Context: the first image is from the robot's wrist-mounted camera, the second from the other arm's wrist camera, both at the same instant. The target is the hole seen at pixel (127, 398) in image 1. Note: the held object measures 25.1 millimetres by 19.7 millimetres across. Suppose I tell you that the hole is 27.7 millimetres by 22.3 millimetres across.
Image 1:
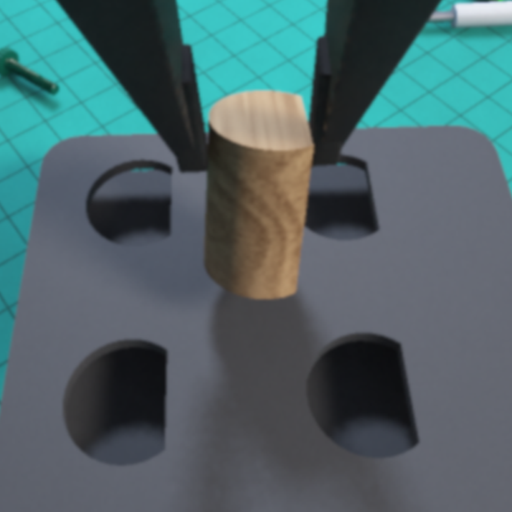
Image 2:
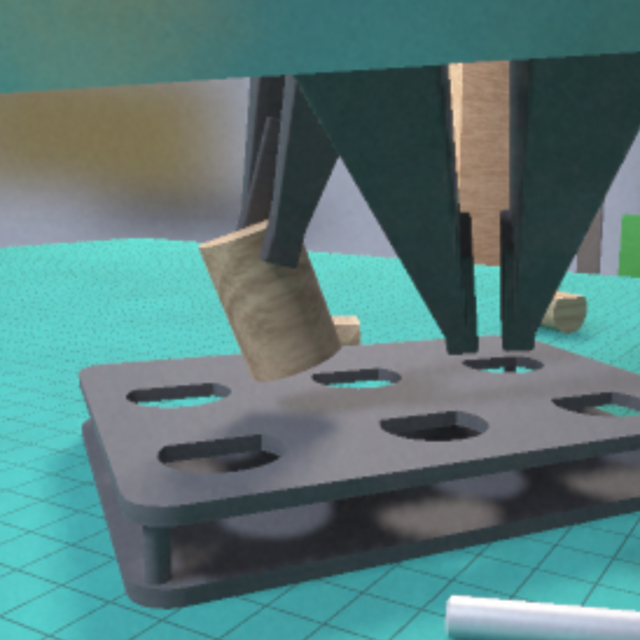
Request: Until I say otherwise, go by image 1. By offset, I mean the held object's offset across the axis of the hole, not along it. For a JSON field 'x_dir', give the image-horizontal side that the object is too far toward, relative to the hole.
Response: right
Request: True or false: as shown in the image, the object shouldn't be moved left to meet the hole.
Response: False
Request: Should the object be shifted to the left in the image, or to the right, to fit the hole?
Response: It should be shifted to the left.
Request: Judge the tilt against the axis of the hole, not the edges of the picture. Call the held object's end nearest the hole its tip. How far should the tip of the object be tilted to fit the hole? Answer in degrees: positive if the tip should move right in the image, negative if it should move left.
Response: +5°
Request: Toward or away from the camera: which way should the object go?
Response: Toward the camera
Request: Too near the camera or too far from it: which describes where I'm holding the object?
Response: Too far from it.
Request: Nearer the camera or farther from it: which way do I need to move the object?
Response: Nearer the camera.
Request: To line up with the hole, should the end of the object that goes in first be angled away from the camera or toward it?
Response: away
